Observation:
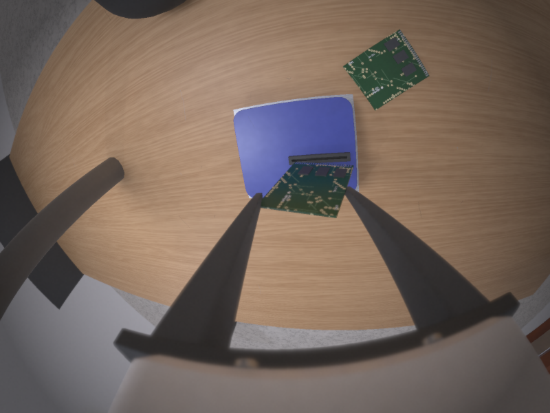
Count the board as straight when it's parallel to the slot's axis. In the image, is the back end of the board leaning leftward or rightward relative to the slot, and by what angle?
Leftward, 12°
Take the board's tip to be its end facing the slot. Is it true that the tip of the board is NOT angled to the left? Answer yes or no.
yes
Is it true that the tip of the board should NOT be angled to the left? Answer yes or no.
no
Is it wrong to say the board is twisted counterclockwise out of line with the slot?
Yes
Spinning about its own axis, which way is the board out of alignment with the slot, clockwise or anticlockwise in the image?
It's out clockwise.
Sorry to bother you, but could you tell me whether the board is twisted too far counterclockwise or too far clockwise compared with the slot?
Clockwise
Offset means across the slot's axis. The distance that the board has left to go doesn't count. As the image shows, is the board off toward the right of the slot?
Yes
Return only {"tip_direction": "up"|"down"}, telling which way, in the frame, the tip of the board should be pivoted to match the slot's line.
{"tip_direction": "down"}
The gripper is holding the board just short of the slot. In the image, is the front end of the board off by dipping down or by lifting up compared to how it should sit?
up
